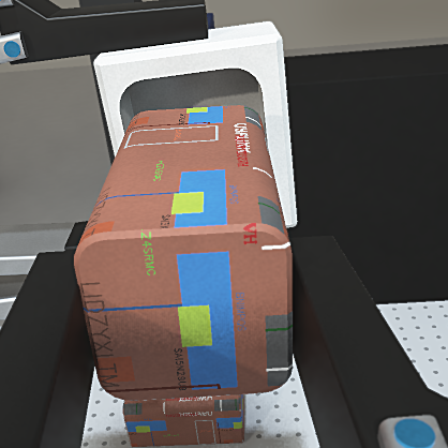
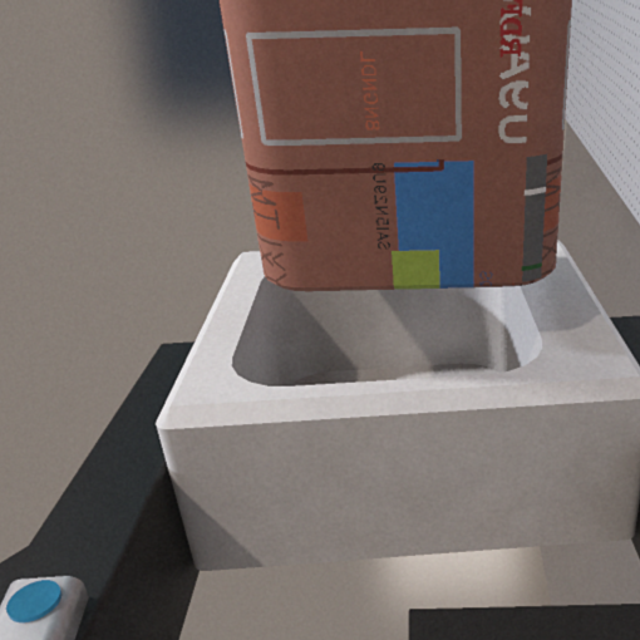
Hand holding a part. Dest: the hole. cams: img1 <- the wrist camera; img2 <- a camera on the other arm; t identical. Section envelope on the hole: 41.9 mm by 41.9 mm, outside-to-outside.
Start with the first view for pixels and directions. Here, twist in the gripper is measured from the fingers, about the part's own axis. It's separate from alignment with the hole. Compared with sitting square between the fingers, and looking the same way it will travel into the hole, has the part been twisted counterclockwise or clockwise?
counterclockwise
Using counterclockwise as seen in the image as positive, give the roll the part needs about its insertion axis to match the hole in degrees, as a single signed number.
4.0
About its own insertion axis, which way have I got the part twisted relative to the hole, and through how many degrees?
Clockwise, through 4.0 degrees.
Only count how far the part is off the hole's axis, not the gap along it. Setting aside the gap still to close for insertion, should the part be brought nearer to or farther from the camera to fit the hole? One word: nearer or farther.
nearer
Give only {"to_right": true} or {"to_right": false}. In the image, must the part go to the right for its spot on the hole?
{"to_right": false}
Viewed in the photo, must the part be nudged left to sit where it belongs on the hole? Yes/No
Yes
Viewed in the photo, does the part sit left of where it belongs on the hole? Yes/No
No
